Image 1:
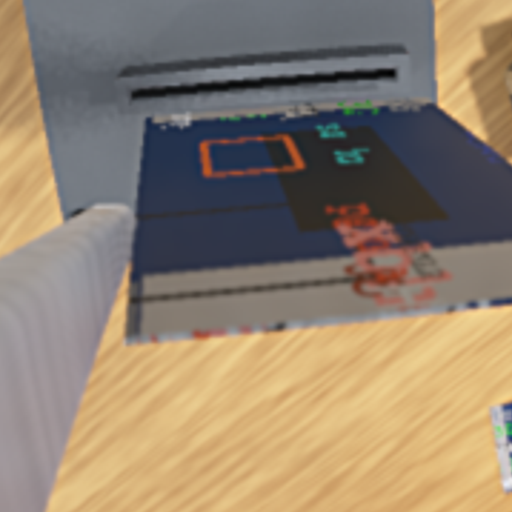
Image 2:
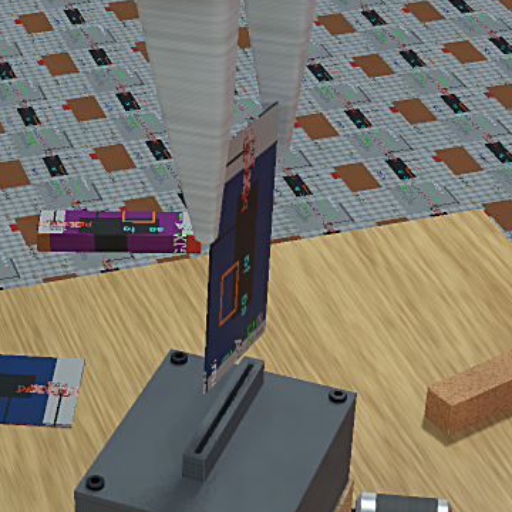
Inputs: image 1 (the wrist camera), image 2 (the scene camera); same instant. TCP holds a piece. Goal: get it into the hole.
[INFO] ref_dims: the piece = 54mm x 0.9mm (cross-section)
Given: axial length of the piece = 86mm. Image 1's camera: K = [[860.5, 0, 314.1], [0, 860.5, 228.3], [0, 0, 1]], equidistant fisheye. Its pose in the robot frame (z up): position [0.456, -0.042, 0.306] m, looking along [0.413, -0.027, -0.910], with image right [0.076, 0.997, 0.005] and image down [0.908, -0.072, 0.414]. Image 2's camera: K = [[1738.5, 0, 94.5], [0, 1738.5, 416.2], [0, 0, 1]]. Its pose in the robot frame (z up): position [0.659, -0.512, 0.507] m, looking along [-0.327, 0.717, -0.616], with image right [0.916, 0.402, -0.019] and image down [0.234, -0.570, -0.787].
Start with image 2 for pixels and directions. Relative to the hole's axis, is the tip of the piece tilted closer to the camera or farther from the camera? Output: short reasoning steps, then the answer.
If it were straight, the piece would be seen about 54° from end-on
It's seen about 63° from end-on
Its tail end leans 63 - 54 = 9° farther from the camera, so its tip points closer to the camera
So: Closer

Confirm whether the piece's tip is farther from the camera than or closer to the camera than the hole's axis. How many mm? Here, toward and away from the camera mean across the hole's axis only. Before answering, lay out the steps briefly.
Image 2: tip at [235, 361], hole at [225, 405]
Image 1: tip at [289, 107], hole at [261, 83]
Let g be the gap along the axis, d the offset away from image 2's camera, and s the offset to the right in image 2
s ≈ 3.0 mm
In image 2 it looks 15.4 mm out along the axis: 0.79 g + 0.61 d = 15.4
In image 1 it looks 6.0 mm across the axis (right is positive): 0.81 d + 0.58 s = 6.0
Solving: g = 15.4 mm, d = 5.3 mm
So: 5.3 mm farther

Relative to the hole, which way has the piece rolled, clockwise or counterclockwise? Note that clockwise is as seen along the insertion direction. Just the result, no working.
Clockwise

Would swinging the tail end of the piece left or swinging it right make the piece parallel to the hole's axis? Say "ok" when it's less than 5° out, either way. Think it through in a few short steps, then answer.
Tip at [235, 361]
50 mm back along its center line: [242, 227]
If it were straight, that would be at [239, 239]
The difference has a component of 2.1 px right
At about 3.03 px/mm, that's 2.1 / 3.03 = 0.7 mm
Its tail end leans asin(0.7 / 50) = 1° that way, so its tip points left
So: ok
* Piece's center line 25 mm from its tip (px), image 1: [309, 143]
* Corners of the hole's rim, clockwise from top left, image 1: [131, 90], [394, 68], [395, 79], [132, 100]
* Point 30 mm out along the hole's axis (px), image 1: [252, 128]
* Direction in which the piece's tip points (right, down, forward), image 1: [-0.16, -0.36, 0.92]
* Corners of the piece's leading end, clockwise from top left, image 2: [261, 332], [263, 333], [207, 392], [204, 392]
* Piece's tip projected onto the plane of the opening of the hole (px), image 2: [233, 397]
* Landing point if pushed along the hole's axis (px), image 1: [290, 86]
